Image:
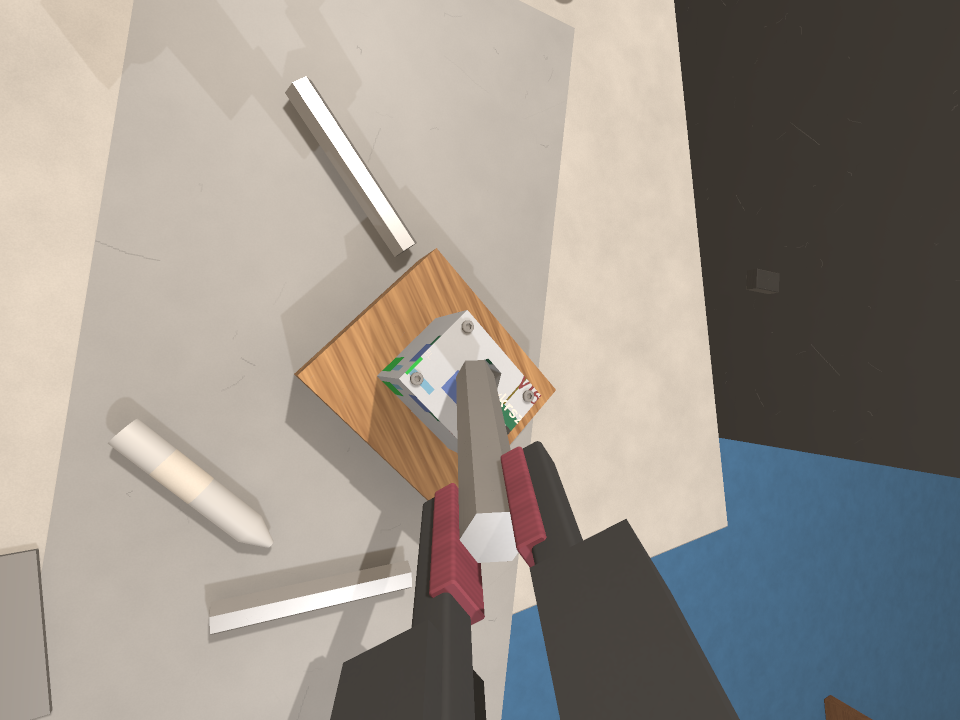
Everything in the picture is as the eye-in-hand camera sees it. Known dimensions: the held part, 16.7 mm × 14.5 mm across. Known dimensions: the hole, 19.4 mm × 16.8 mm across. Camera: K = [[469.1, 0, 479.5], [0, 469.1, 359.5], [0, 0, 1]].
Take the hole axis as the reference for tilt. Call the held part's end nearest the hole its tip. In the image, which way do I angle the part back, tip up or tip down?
Tip down

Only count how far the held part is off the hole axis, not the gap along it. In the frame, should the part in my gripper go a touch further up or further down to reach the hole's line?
down

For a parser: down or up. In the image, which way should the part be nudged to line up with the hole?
down

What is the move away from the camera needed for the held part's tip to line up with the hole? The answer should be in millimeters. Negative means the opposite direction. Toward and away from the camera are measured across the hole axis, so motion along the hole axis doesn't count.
+8.6

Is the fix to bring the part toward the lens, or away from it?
Away from the lens, 8.6 mm.

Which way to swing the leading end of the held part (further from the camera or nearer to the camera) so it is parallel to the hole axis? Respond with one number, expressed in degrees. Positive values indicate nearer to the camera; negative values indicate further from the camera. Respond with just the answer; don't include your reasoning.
+19.2

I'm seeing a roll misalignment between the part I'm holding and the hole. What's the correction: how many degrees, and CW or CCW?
8.1° CCW

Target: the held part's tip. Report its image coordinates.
(475, 375)

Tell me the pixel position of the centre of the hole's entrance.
(483, 378)

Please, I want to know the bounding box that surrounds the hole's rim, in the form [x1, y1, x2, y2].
[465, 359, 500, 398]

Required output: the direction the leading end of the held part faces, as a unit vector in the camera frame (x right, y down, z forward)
[-0.06, -0.35, 0.94]

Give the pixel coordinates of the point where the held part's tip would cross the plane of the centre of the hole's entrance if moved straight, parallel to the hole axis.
(466, 375)

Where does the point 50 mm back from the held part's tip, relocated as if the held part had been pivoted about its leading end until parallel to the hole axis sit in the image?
(533, 379)

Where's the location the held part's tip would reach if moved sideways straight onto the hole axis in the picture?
(492, 379)
